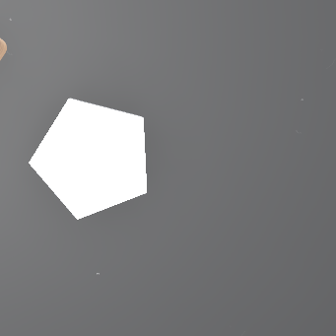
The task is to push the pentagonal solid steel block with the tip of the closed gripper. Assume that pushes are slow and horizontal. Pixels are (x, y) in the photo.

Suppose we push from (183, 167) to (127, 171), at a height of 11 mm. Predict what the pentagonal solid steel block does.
It slides, and turns clockwise by about 10° (seen from above).

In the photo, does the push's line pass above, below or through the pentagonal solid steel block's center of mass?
Below it

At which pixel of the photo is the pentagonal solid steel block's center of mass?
(93, 156)

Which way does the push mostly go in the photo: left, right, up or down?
left
